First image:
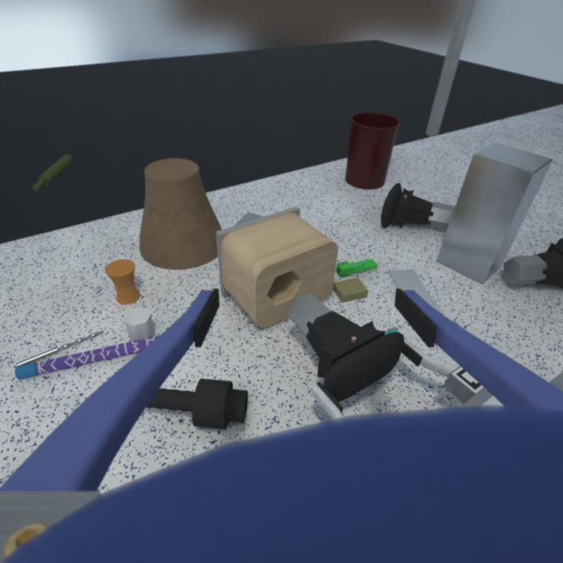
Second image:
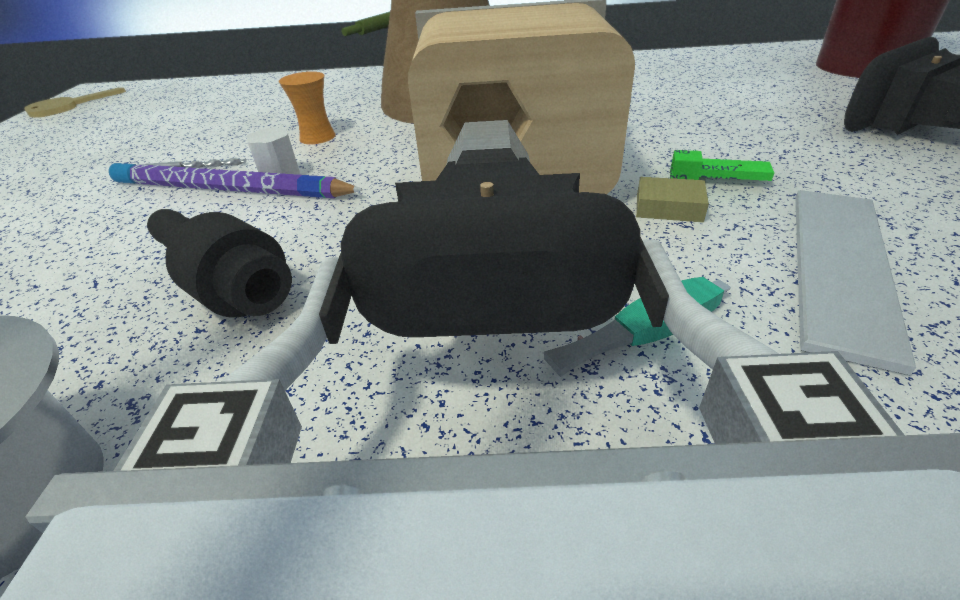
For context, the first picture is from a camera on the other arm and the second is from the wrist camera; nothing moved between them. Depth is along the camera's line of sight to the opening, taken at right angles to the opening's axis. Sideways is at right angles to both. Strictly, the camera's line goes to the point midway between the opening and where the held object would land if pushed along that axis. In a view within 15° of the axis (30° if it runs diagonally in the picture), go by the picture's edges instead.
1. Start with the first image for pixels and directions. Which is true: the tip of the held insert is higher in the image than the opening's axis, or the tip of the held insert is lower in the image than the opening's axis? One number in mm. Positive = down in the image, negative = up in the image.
1.3
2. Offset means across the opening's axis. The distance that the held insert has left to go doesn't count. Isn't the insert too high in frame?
No
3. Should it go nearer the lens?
Yes
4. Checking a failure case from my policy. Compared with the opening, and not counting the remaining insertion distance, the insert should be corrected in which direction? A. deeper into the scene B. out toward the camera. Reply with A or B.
B
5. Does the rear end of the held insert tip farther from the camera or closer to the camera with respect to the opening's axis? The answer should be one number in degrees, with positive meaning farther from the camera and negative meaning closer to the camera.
-2
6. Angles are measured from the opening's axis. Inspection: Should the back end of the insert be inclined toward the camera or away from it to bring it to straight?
The back end should be inclined 2° away from the camera.
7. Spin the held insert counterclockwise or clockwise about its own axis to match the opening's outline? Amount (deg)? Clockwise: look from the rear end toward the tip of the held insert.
0°
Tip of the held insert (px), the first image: [301, 306]
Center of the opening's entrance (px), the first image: [284, 288]
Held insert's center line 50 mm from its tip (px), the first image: [352, 355]
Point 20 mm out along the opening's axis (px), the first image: [302, 304]
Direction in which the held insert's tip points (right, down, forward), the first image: [-0.55, -0.52, 0.65]
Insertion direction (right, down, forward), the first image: [-0.57, -0.54, 0.62]
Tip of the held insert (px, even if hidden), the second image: [487, 155]
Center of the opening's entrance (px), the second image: [485, 123]
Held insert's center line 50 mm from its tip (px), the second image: [489, 243]
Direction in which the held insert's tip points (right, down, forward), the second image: [0.01, -0.62, 0.79]
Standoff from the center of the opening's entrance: 19.2 mm
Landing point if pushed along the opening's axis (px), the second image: [486, 130]
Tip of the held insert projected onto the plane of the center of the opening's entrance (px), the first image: [284, 290]
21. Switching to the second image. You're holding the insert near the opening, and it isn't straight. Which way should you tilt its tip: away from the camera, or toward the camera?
toward
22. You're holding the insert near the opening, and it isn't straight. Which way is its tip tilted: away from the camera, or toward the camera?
away
